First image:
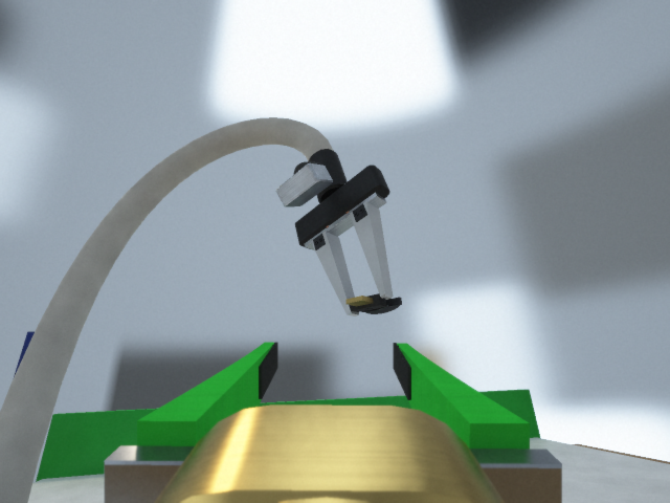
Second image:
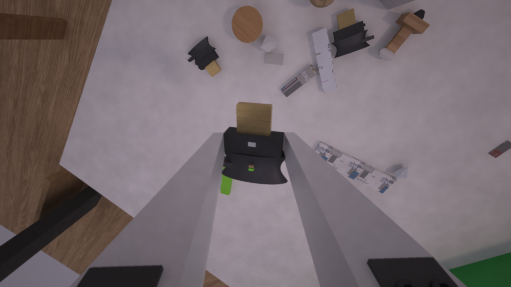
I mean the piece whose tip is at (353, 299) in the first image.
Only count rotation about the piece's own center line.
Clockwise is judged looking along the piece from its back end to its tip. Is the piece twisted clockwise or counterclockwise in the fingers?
counterclockwise
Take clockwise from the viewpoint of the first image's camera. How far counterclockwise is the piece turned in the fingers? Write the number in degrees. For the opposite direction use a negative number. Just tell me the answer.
-15
